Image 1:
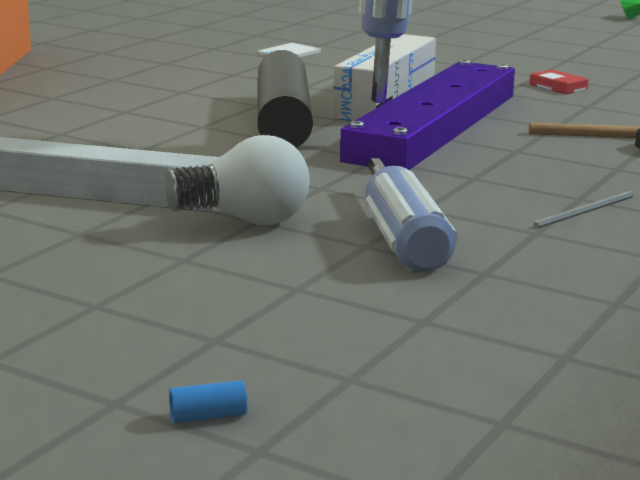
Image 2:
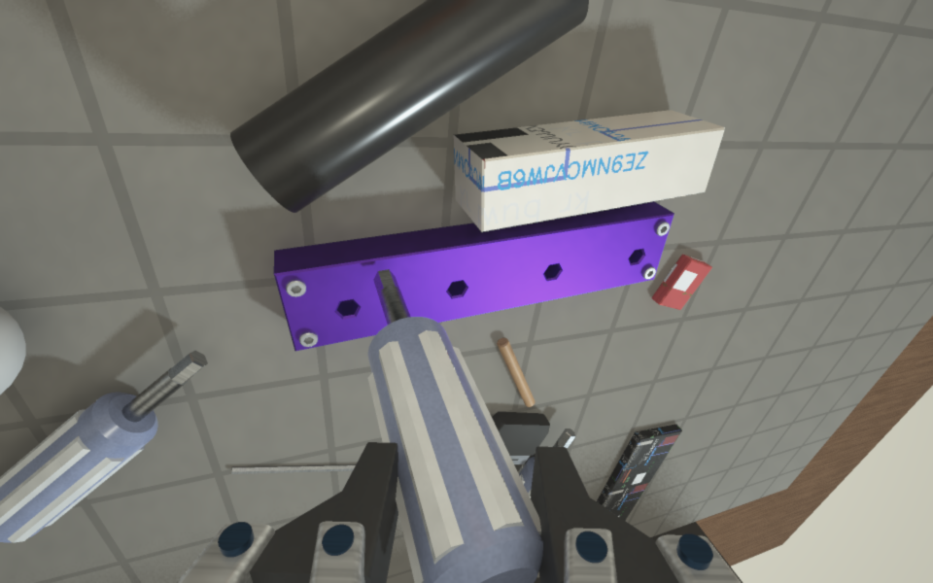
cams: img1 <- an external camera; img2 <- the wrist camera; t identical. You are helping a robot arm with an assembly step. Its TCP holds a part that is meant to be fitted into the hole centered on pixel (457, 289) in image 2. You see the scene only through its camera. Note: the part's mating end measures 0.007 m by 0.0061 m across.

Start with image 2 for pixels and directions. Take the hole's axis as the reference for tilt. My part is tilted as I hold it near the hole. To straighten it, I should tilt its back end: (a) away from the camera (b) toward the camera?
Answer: b
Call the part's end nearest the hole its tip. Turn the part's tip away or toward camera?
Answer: away
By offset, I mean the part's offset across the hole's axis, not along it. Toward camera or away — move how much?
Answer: 22 mm away from the camera.
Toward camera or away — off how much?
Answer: 22 mm toward the camera.
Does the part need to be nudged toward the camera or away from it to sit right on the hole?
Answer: Away from it
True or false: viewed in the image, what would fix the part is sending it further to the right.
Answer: True
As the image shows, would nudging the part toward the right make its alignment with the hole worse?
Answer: No
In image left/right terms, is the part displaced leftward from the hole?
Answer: Yes
